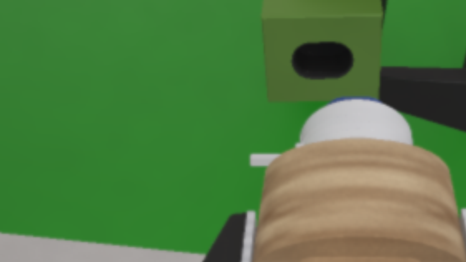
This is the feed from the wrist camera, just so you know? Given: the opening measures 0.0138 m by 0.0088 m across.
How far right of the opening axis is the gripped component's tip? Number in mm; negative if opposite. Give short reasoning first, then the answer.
Tip at [354, 113], opening at [322, 60]
Gap along the axis ≈ 26.4 mm
Pushed straight in, it lands at [350, 52]
Its miss has a component of 28.4 px right
Scale that way ≈ 4.22 px/mm
Offset = 28.4 / 4.22 = 6.7 mm
=> 6.7
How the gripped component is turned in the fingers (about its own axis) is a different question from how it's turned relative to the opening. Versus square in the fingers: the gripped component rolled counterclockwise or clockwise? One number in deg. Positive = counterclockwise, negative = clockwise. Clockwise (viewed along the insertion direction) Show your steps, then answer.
Across its tip, its midline runs from [325, 113] to [384, 113]
Square in the fingers, that would run from [325, 113] to [384, 113]
So it's rolled about 0°
=> 0
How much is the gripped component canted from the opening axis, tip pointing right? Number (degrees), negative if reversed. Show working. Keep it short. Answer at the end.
Tip at [354, 113]
30 mm back along its center line: [357, 200]
If it were straight, that would be at [361, 207]
The difference has a component of 4.0 px left
At about 5.72 px/mm, that's 4.0 / 5.72 = 0.7 mm
Its tail end leans asin(0.7 / 30) = 1° that way, so its tip points right
=> 1
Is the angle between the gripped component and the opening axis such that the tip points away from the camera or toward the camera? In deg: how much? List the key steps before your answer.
If it were straight, the gripped component would be seen about 33° from end-on
It's seen about 30° from end-on
Its tail end leans 33 - 30 = 3° toward the camera, so its tip points away from the camera
=> 3° away
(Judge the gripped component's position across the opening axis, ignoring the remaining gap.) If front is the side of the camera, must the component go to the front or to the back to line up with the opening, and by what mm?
To the back, 1.9 mm.
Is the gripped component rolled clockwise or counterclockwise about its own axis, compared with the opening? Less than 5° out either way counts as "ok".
ok
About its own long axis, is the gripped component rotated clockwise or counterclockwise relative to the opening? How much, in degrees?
0°
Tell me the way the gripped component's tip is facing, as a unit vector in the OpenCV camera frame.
[0.04, -0.64, 0.77]
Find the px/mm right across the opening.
4.2
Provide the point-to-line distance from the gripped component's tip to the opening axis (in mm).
7.0
